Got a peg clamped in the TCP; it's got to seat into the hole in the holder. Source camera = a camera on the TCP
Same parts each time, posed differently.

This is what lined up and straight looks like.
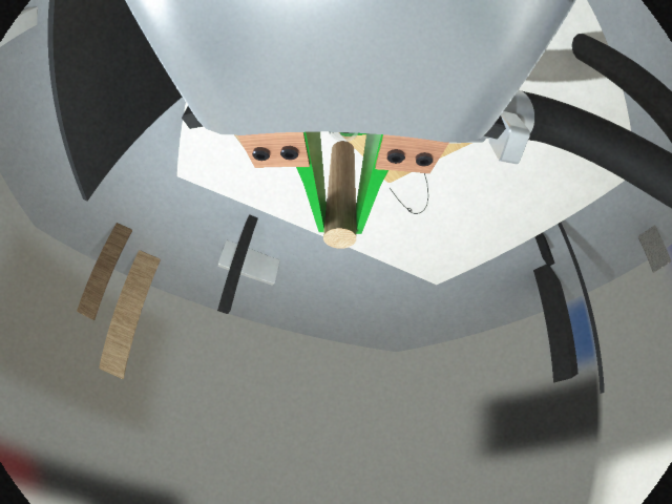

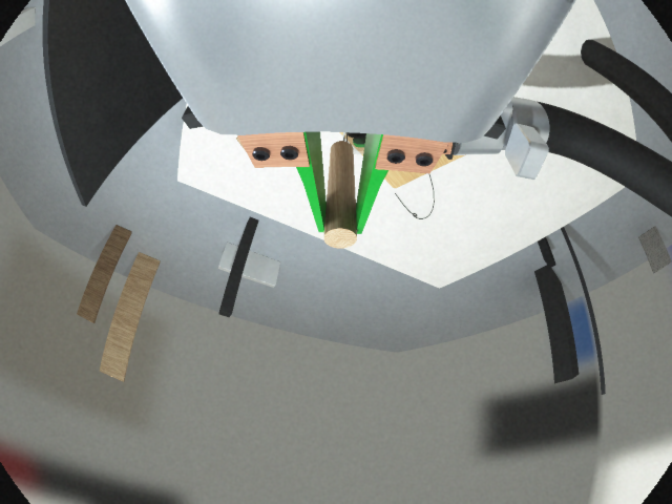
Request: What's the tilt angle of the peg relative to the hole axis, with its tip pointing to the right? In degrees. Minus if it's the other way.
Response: -1
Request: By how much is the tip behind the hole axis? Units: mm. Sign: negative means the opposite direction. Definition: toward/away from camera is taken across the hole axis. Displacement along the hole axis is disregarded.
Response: -2.6

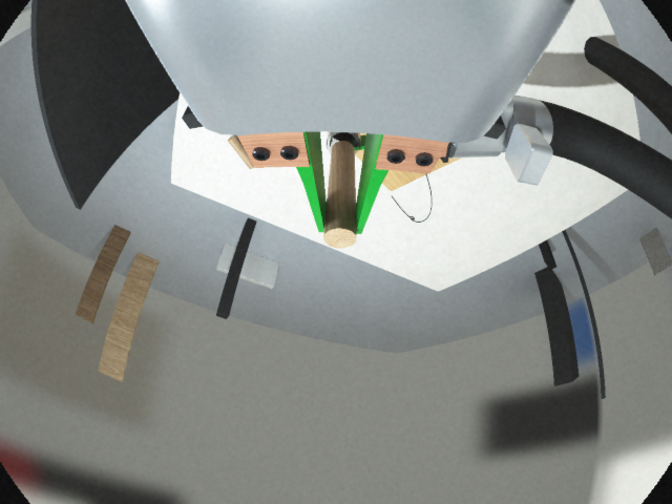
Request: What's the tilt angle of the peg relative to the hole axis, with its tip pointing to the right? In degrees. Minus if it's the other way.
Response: 0
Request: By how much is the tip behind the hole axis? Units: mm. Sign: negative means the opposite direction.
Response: 4.8

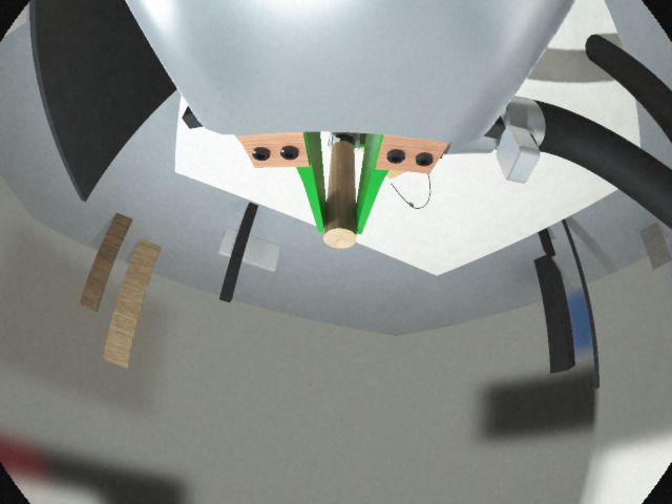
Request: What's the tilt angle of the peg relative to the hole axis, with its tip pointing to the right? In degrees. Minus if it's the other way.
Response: 0
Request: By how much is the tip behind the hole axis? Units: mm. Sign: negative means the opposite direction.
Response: -5.5

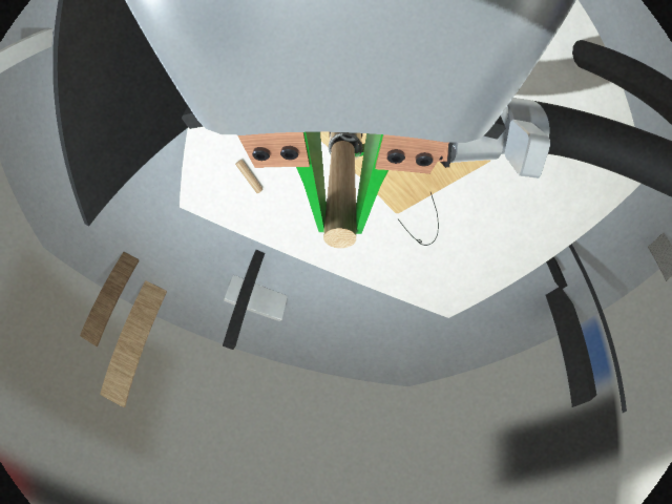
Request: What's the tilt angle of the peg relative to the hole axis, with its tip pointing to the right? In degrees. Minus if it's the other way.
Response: -1
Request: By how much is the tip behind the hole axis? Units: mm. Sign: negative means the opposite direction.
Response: 0.4

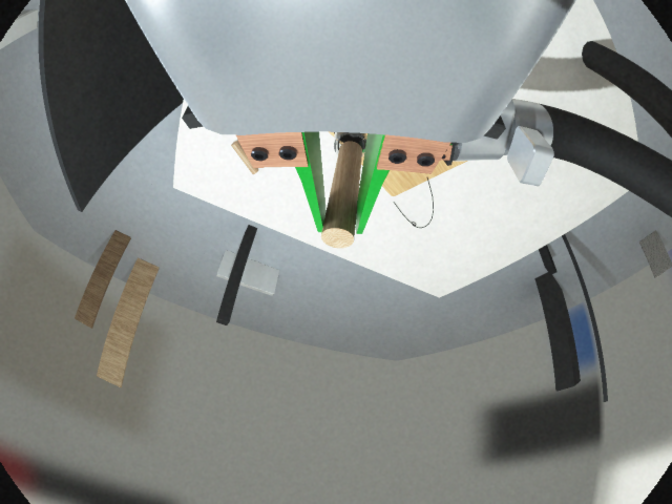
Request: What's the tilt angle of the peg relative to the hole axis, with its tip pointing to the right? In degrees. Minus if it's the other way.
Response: 5
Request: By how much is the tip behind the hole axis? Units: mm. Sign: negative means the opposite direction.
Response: 2.0

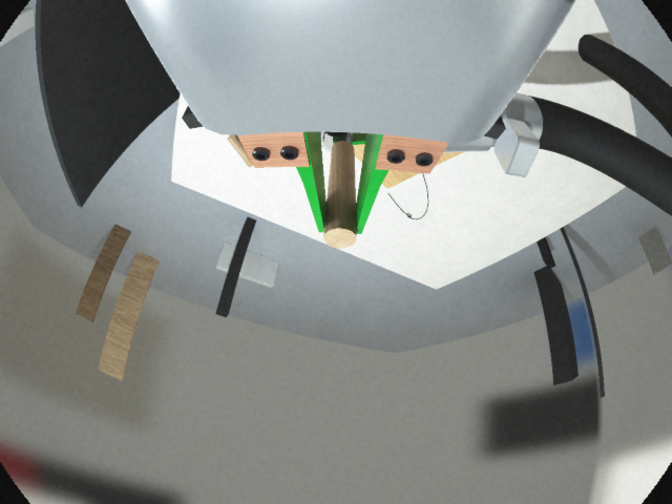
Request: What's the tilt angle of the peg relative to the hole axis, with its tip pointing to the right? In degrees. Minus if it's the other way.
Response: 0
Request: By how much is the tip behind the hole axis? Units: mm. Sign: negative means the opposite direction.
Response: 2.4

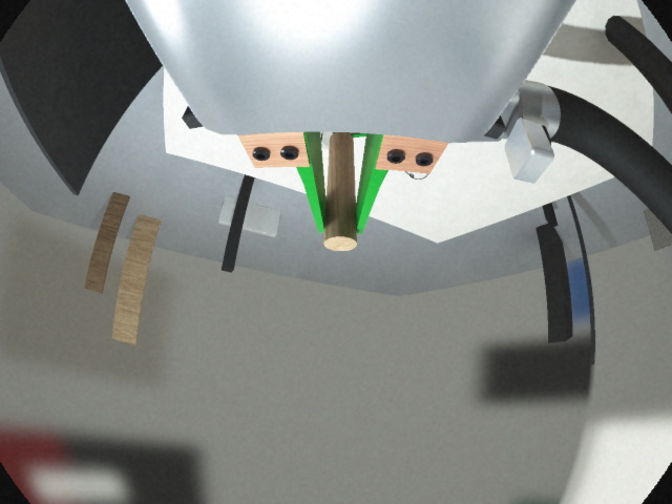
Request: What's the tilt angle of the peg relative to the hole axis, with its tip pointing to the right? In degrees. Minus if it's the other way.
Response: 0
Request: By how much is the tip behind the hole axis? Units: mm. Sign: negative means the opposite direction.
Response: -0.2
